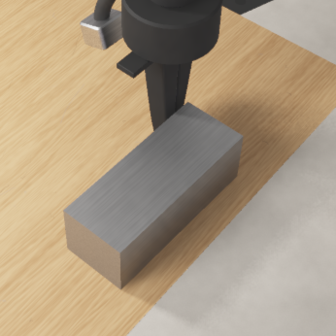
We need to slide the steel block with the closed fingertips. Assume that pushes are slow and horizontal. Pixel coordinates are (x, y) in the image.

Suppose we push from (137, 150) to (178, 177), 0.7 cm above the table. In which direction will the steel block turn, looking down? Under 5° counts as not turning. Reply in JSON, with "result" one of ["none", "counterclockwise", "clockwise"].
{"result": "clockwise"}
